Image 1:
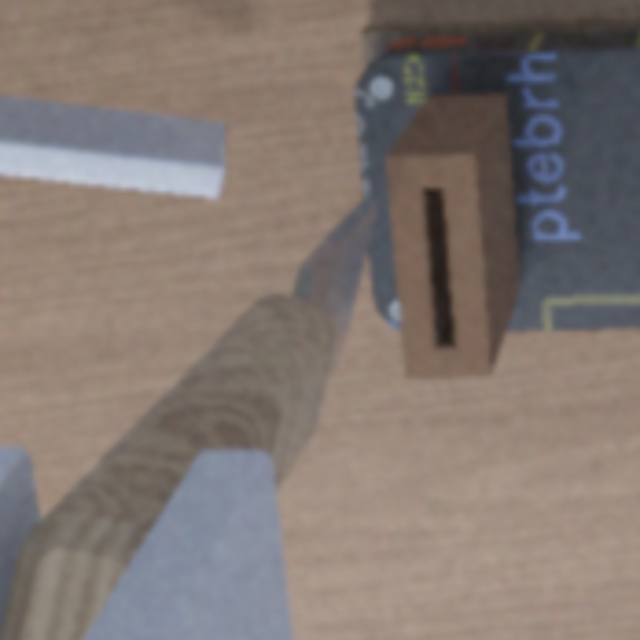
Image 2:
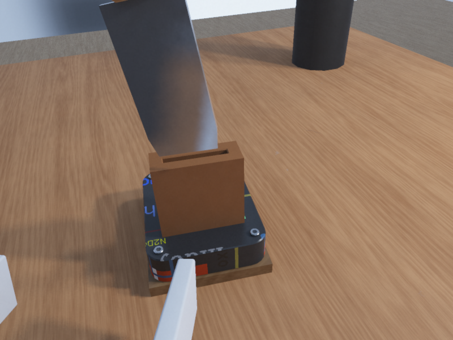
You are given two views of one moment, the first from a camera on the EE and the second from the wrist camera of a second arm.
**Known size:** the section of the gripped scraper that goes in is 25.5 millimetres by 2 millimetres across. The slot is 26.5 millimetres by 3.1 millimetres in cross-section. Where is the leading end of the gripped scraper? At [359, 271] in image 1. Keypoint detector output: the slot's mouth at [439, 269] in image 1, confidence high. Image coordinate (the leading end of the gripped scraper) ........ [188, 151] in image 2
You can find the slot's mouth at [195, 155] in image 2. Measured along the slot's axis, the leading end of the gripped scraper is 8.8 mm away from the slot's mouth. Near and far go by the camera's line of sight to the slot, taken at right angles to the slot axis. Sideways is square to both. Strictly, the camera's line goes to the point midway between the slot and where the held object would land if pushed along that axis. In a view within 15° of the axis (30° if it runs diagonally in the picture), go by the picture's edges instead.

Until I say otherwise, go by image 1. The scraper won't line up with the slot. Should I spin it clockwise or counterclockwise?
Spin it 16.2° counterclockwise.
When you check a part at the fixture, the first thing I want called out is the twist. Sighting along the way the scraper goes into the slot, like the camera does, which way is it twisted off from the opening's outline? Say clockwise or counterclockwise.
clockwise
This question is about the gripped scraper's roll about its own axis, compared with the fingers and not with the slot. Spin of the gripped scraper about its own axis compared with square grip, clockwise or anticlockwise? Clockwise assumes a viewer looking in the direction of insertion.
Clockwise
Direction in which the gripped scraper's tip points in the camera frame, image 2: [0.20, 0.82, 0.54]
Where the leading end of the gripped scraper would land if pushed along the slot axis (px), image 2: [190, 171]
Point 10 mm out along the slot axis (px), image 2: [193, 134]
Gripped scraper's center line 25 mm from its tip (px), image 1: [328, 311]
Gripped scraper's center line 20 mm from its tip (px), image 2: [172, 102]
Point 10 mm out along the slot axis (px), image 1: [427, 293]
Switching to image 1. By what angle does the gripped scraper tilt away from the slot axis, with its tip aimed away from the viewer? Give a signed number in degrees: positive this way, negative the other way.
9.9
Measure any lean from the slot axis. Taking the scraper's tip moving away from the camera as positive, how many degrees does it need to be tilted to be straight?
-9.9°
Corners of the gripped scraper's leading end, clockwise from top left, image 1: [372, 199], [379, 201], [345, 342], [339, 340]
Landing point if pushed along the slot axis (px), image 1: [371, 250]
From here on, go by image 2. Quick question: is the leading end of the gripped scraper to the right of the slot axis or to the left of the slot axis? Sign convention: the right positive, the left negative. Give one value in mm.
-2.6
